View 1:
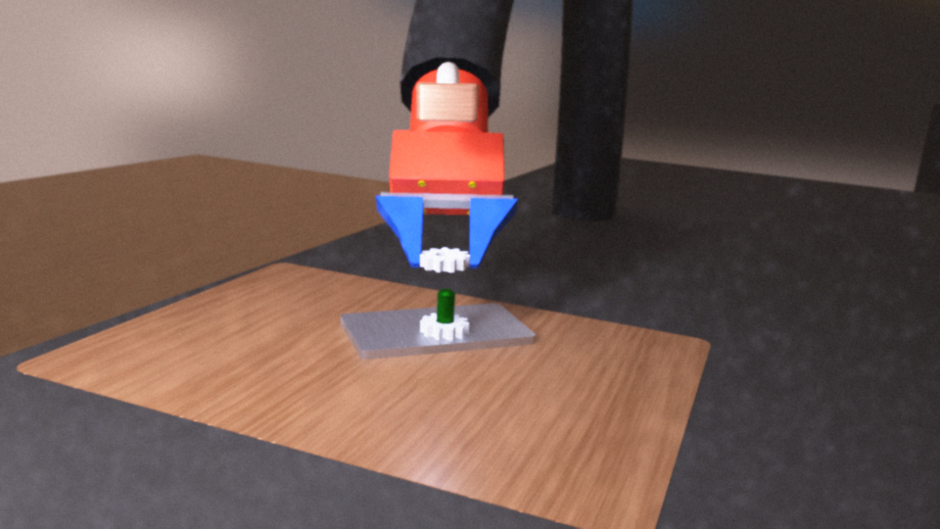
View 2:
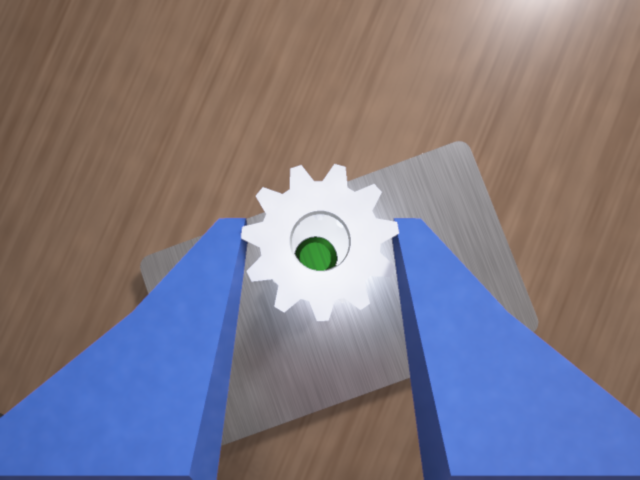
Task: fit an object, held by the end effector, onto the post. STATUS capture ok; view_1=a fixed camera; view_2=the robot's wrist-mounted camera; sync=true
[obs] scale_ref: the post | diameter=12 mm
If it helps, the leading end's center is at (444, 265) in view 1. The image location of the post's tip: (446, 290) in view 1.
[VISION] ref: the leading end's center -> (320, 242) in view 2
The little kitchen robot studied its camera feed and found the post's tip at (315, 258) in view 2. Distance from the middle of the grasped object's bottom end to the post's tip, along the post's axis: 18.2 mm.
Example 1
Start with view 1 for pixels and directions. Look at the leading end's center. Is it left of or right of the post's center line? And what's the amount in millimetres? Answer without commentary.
left, 2.0 mm
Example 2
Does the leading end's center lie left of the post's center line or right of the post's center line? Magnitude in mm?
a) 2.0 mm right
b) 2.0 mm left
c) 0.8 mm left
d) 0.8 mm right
b
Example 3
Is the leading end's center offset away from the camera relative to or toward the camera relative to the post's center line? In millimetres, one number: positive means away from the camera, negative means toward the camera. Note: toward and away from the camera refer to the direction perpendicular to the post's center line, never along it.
-3.3
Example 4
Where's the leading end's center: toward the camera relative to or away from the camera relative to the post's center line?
toward
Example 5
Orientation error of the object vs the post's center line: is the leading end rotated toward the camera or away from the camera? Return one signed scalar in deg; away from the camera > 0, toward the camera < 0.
0
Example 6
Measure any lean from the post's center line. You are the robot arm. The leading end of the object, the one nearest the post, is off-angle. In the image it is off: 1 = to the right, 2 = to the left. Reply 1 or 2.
1
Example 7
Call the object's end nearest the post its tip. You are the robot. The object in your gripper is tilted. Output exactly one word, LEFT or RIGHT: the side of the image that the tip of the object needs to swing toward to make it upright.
LEFT
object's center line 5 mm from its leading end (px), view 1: (445, 257)
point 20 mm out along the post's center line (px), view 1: (448, 261)
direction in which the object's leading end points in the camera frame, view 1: [-0.02, 0.96, 0.27]
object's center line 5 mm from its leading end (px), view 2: (320, 241)
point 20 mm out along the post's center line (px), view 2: (311, 257)
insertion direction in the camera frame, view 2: [0.03, 0.05, 1.00]
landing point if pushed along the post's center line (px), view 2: (322, 245)
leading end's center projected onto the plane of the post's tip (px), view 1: (443, 291)
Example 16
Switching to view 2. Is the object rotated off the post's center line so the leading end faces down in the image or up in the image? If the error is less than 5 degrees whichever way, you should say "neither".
neither
